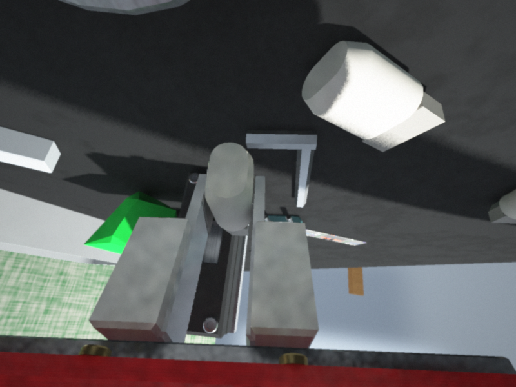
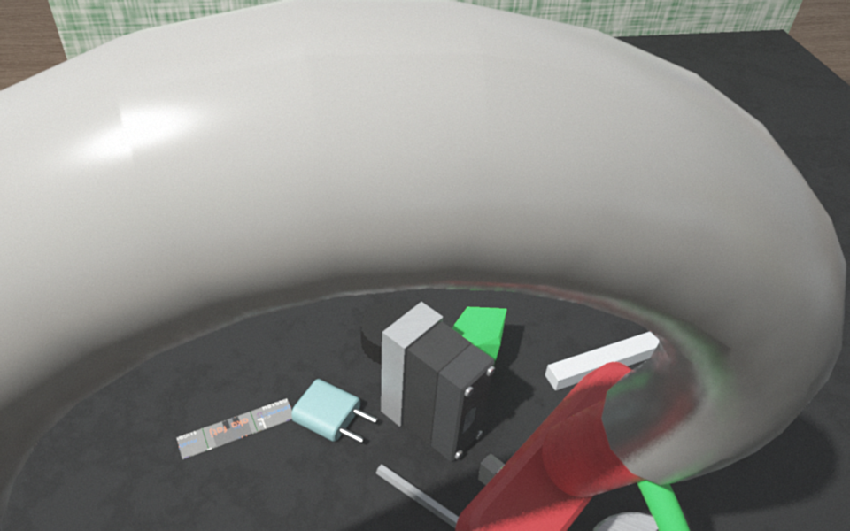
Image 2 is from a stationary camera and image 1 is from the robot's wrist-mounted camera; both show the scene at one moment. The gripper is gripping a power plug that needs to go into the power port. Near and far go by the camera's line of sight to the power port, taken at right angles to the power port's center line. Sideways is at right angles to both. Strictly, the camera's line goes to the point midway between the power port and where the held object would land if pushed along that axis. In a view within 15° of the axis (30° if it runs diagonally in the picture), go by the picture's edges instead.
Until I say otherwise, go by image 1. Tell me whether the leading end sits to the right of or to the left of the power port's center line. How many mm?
18.1 mm right
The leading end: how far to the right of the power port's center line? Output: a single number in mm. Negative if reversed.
18.1
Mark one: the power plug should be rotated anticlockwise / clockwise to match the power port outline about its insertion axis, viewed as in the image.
clockwise
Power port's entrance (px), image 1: x=209, y=240
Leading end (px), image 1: x=236, y=211
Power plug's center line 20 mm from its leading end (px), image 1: x=233, y=194
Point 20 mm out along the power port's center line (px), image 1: x=201, y=231
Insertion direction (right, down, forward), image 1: [0.00, 0.39, 0.92]
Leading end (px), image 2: x=484, y=465
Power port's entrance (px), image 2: x=469, y=418
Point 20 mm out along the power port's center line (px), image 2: x=492, y=436
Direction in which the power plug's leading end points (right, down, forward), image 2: [-0.73, -0.50, 0.47]
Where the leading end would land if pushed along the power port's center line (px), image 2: x=453, y=440
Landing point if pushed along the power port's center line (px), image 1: x=240, y=227
